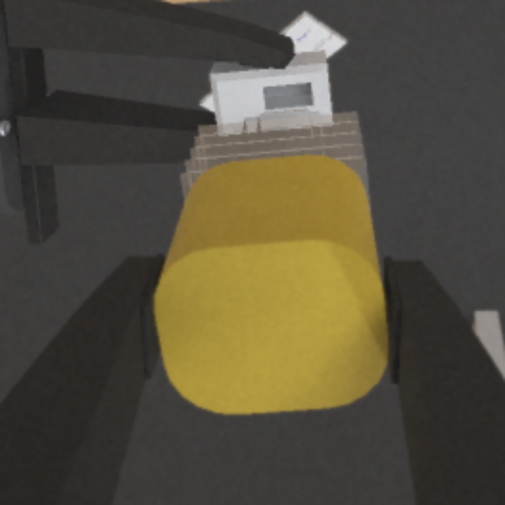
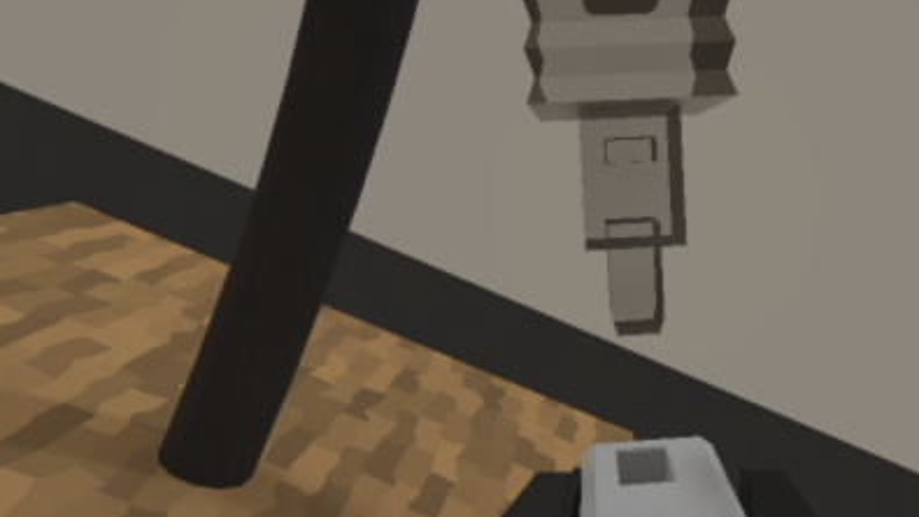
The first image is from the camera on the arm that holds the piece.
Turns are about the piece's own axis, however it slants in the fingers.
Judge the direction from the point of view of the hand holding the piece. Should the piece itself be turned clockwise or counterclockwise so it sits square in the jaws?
Clockwise
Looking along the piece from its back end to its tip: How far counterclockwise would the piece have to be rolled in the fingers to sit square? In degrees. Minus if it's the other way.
-6
